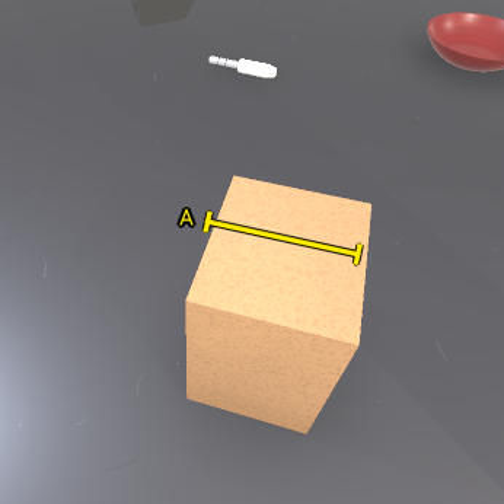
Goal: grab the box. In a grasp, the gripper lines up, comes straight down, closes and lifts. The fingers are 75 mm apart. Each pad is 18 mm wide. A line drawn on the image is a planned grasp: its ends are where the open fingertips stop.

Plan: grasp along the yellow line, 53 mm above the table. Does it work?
Yes.
